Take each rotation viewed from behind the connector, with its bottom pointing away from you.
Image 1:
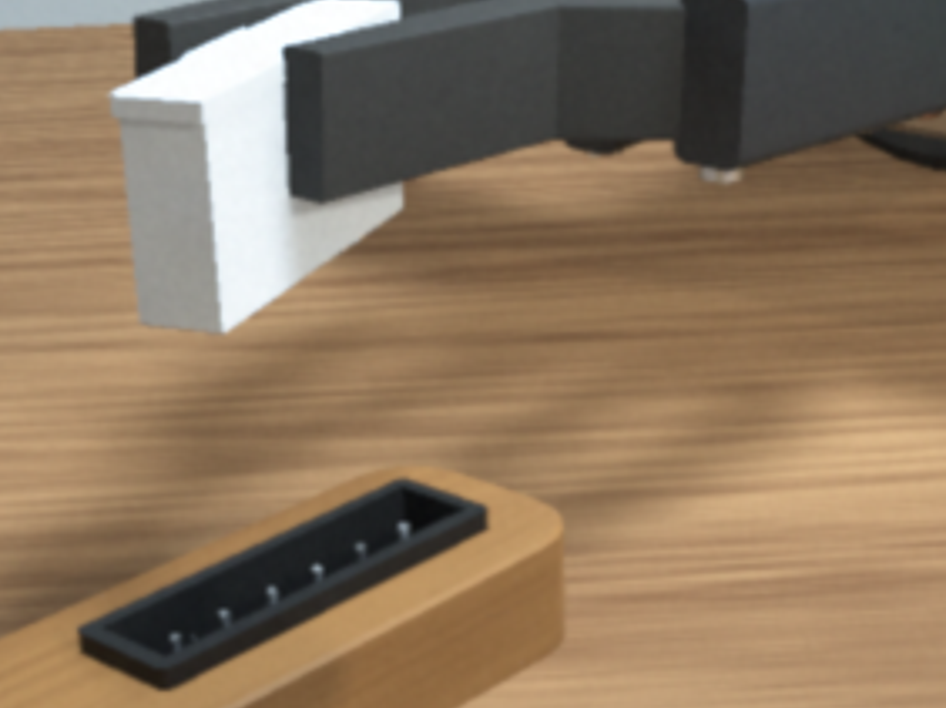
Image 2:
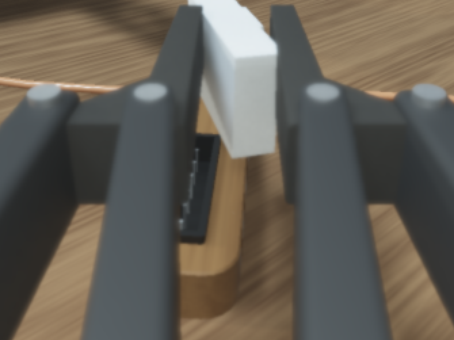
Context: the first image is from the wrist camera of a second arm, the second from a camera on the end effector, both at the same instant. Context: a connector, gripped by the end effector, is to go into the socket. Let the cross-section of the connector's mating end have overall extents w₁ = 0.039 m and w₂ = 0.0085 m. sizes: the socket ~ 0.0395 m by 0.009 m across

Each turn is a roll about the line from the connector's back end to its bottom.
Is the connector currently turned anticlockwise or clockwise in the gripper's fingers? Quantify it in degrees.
Anticlockwise, 16°
